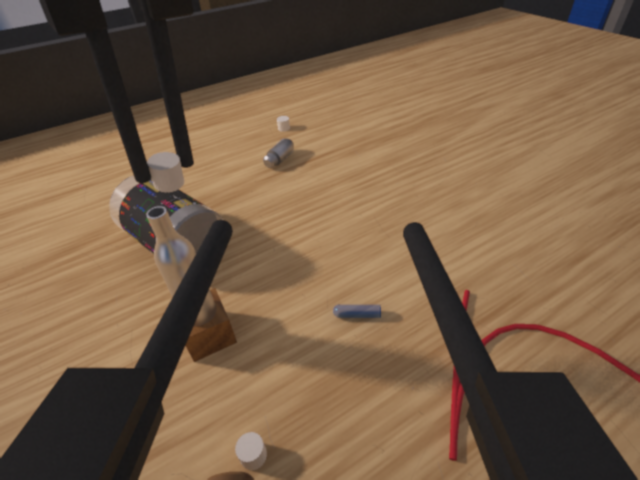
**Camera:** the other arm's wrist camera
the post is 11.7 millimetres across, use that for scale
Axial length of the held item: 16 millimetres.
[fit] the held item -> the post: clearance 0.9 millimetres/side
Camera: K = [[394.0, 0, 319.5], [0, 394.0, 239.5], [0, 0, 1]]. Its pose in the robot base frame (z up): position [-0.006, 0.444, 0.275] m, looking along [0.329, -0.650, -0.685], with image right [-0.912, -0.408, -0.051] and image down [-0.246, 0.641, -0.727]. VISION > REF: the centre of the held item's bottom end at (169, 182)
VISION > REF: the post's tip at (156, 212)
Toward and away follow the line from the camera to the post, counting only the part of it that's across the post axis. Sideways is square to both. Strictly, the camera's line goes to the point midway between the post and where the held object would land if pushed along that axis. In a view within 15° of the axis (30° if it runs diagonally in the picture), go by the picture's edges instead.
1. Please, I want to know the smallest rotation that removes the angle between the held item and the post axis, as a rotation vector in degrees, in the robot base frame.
[0, 8, 0]
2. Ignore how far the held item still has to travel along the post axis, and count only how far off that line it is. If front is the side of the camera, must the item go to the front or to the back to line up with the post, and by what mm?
To the front, 5.5 mm.
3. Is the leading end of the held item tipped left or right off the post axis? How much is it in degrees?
Left, 4.5°
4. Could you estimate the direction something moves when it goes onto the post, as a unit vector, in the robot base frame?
[0.00, 0.00, -1.00]
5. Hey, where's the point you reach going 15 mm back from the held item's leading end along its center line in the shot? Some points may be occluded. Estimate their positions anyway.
(163, 161)
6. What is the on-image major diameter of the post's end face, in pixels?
21 px
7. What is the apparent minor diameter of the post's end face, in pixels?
11 px
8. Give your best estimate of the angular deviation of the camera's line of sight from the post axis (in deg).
55.6°
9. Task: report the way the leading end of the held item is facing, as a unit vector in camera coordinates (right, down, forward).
[-0.07, 0.69, 0.72]
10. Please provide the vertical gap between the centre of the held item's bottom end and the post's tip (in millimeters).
13.0 mm
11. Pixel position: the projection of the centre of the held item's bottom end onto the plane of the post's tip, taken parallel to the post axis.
(175, 200)
